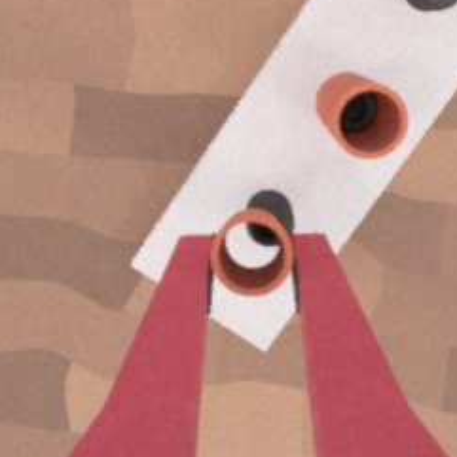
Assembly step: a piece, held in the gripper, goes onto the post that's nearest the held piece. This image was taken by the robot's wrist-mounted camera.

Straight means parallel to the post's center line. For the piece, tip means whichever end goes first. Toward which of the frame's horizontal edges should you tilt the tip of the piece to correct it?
Toward the top edge
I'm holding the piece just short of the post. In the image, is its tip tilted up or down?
Down
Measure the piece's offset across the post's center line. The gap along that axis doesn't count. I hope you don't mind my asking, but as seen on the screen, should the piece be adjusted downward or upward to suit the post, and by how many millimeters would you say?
Upward, 3 mm
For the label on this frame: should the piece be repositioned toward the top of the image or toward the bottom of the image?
Top
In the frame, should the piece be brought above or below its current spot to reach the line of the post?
Above
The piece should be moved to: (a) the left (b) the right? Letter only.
b
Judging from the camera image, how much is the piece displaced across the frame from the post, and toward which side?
4 mm toward the left
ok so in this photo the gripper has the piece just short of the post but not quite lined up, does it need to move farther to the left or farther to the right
farther to the right
